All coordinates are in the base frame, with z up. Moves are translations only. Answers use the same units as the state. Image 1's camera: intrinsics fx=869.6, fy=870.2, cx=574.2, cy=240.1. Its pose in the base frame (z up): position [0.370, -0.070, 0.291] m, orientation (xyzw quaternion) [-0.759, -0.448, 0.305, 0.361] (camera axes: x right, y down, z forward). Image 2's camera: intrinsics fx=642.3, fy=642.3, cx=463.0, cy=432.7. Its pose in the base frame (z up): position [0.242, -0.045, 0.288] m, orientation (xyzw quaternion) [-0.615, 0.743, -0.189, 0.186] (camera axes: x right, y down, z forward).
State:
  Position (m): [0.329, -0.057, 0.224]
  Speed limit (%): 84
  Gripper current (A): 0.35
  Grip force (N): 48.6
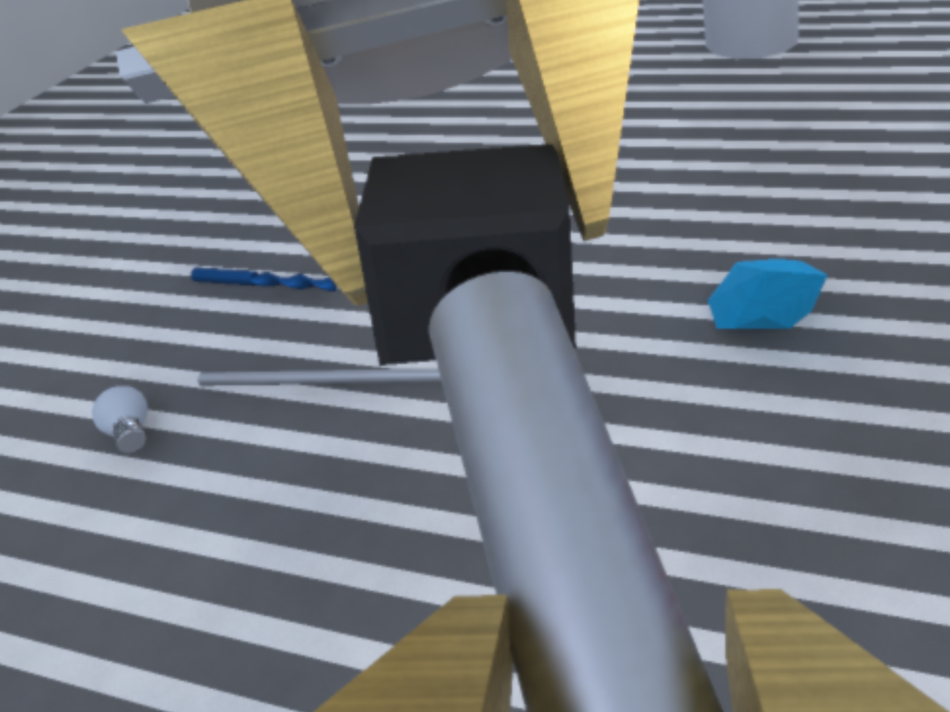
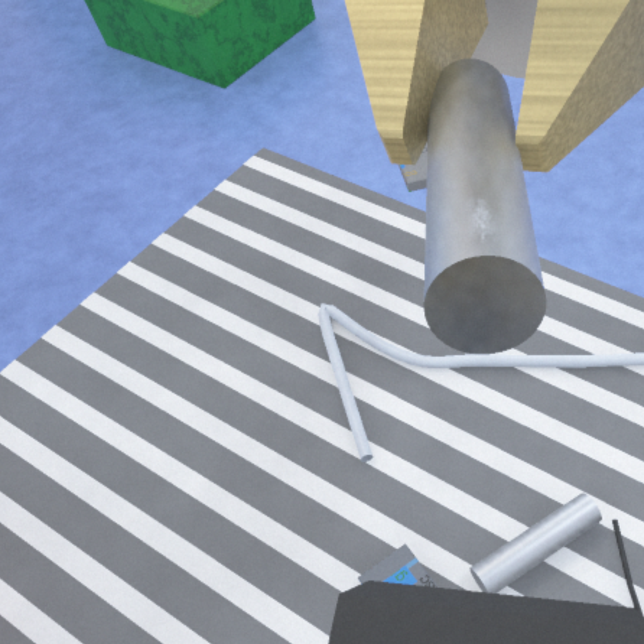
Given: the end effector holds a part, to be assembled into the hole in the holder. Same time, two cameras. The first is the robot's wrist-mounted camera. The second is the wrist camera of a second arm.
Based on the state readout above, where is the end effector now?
[0.329, -0.057, 0.224]
